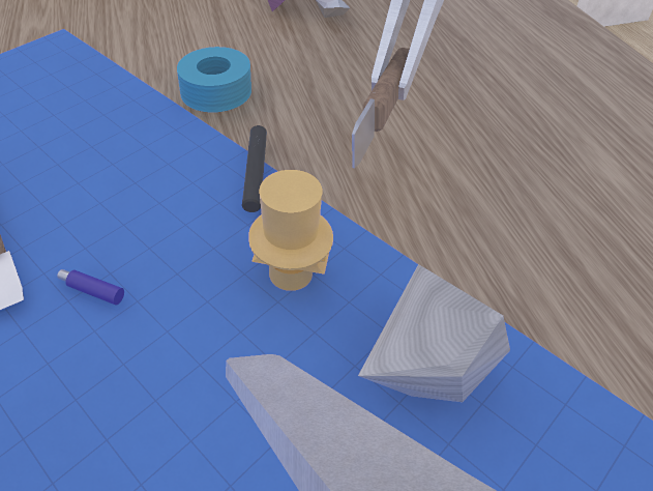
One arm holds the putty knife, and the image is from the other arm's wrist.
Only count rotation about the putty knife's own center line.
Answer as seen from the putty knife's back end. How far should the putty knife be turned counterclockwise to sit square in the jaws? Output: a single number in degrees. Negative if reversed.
+7.2
